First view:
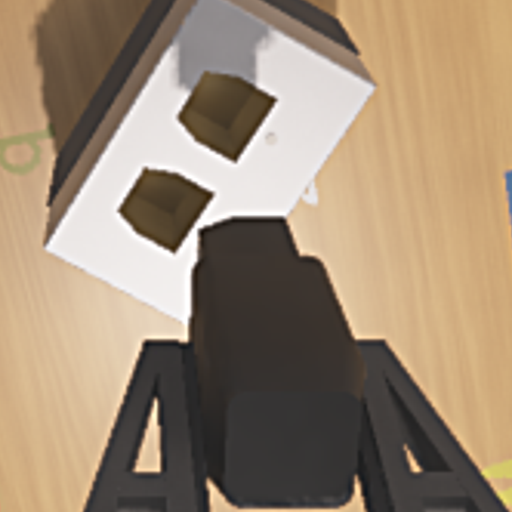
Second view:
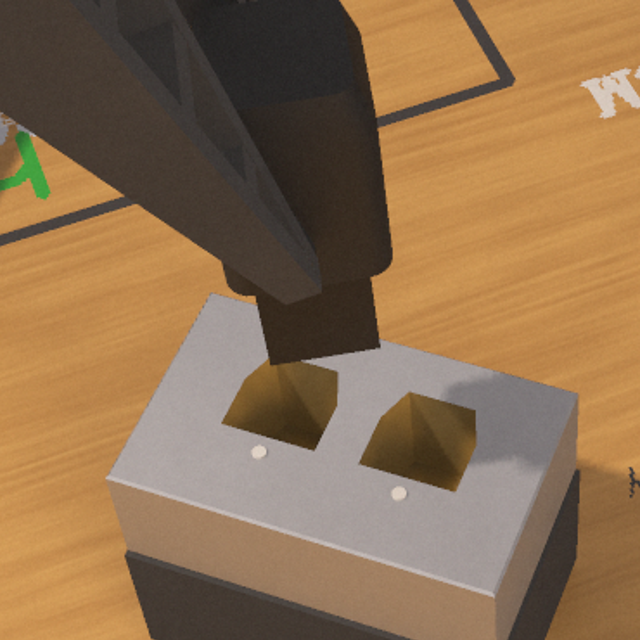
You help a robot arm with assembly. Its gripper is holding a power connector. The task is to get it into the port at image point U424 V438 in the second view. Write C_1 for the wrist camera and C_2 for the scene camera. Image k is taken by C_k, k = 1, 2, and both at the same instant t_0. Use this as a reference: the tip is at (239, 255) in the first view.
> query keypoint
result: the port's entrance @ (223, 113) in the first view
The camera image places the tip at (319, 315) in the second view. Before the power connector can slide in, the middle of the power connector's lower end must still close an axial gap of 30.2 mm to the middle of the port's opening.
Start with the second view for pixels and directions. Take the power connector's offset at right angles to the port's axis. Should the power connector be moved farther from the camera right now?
Yes
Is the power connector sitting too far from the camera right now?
No
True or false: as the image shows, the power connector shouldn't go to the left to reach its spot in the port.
True
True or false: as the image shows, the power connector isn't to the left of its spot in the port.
False
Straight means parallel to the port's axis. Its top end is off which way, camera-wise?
Toward the camera.
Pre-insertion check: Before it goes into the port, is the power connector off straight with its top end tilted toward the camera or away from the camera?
Its top end is tilted 2° toward the camera.
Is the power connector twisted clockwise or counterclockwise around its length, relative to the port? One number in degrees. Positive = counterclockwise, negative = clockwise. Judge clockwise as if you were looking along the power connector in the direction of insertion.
30
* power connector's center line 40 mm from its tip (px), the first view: (282, 418)
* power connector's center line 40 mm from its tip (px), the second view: (279, 91)
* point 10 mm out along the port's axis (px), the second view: (421, 395)
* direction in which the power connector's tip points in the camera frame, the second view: [0.06, 0.55, 0.83]
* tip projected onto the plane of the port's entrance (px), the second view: (338, 455)
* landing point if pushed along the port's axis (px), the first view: (224, 177)
